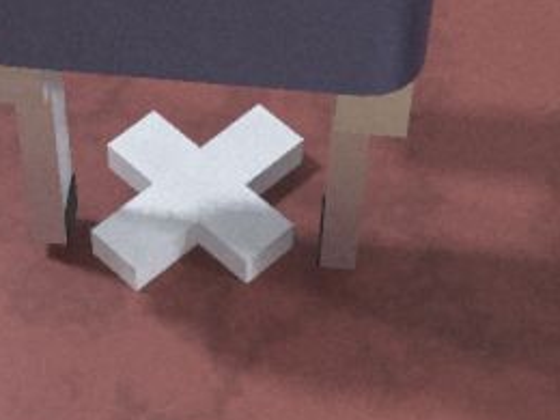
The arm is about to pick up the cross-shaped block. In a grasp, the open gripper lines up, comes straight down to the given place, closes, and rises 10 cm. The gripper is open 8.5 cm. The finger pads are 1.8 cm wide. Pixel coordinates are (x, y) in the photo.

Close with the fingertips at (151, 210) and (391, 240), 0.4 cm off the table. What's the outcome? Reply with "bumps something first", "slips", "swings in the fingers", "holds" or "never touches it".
bumps something first
